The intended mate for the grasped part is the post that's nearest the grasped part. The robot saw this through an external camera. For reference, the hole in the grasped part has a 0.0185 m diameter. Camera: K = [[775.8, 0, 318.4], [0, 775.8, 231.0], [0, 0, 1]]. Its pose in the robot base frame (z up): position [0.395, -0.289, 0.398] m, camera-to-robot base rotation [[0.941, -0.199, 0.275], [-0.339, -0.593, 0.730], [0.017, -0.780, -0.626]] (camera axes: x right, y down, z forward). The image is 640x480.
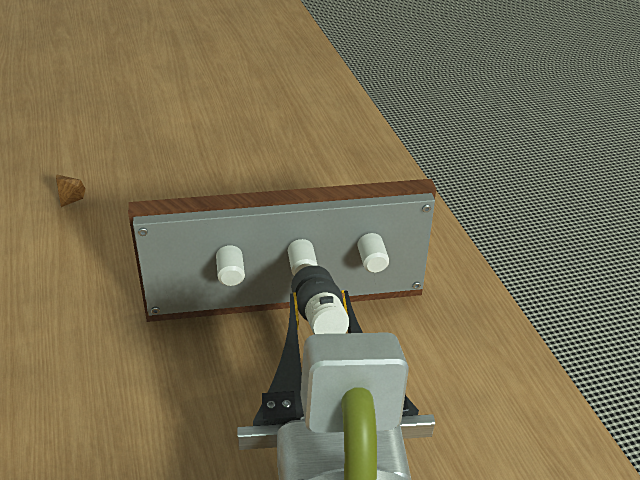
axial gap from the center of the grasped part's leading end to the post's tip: 14.6 mm

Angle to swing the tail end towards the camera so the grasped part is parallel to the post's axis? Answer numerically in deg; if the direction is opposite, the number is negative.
-15
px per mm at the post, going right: 1.5

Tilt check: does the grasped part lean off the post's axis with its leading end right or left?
left

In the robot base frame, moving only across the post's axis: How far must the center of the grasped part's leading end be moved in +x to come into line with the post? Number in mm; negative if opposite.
-2.0

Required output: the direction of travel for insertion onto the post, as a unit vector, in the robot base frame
[0.19, 0.98, 0.00]
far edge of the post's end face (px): [306, 278]
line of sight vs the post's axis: 42°
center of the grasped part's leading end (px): [311, 284]

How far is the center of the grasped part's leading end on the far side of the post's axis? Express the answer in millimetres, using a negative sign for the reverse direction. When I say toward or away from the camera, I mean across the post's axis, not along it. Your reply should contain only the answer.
-1.4

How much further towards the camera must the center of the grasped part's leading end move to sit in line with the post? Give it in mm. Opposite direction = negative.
-1.4
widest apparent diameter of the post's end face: 20 px
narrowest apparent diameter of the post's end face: 15 px
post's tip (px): [305, 271]
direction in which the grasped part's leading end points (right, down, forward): [-0.22, -0.38, 0.90]
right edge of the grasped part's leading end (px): [331, 278]

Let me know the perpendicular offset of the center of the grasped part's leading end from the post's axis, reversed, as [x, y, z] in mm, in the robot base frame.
[-2.0, 0.4, -1.7]
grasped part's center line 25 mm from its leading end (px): [320, 302]
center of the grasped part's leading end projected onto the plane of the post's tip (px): [308, 269]
